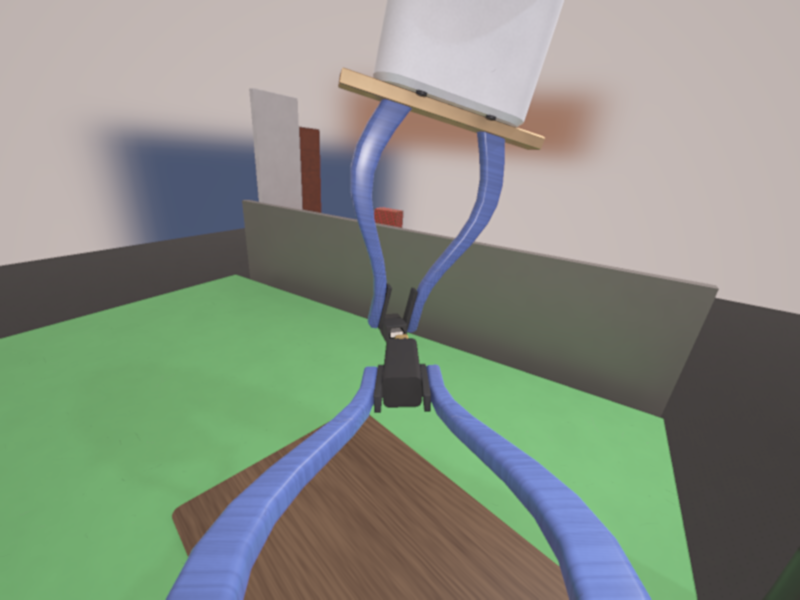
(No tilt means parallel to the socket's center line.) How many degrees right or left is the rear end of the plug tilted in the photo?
14° left.
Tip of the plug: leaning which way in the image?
Right
